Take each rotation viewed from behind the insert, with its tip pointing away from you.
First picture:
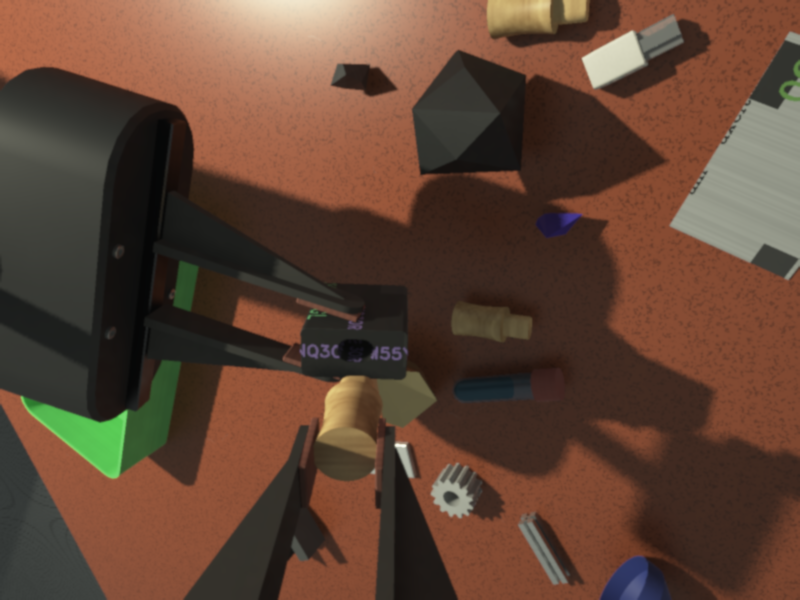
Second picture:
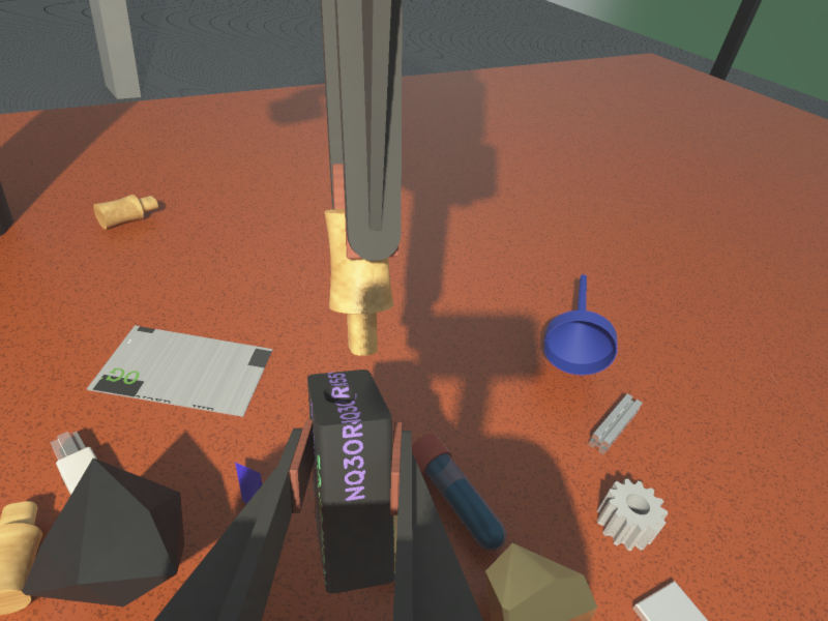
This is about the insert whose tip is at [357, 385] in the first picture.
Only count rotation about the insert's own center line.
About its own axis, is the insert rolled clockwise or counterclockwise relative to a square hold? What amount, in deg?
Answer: 0°
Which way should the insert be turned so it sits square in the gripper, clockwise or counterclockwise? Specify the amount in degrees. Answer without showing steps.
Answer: 0°
